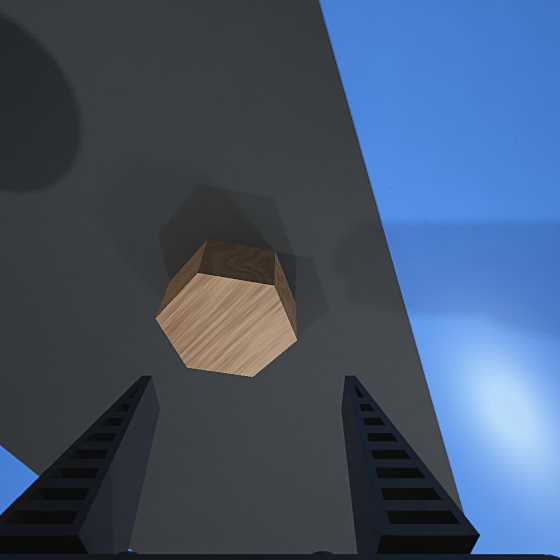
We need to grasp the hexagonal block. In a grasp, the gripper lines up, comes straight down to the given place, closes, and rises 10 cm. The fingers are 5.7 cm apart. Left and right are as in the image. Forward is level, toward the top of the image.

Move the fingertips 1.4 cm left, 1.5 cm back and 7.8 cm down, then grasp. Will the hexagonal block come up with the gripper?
No
